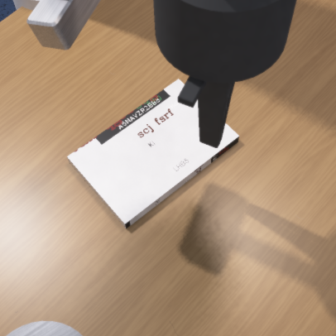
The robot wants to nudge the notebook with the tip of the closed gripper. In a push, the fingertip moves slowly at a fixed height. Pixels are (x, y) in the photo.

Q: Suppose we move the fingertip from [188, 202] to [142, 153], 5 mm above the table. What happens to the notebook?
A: It slides, and turns clockwise by about 20° (seen from above).
